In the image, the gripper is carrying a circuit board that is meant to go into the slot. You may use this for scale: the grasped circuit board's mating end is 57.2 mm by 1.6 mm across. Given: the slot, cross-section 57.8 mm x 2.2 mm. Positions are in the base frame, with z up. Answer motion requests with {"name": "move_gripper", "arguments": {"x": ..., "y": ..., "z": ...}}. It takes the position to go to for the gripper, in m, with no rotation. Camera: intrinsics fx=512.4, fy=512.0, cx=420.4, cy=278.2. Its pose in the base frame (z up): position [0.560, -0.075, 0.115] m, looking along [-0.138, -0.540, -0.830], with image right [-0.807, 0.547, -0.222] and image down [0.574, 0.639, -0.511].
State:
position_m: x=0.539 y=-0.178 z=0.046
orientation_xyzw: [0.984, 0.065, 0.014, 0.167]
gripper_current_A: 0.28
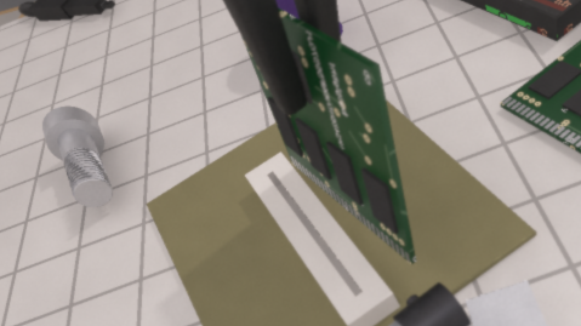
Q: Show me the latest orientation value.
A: [0.984, 0.065, 0.014, 0.167]

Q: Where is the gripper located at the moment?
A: x=0.539 y=-0.178 z=0.046

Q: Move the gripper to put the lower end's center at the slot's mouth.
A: {"name": "move_gripper", "arguments": {"x": 0.551, "y": -0.182, "z": 0.044}}

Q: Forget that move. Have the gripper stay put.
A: {"name": "move_gripper", "arguments": {"x": 0.539, "y": -0.178, "z": 0.046}}
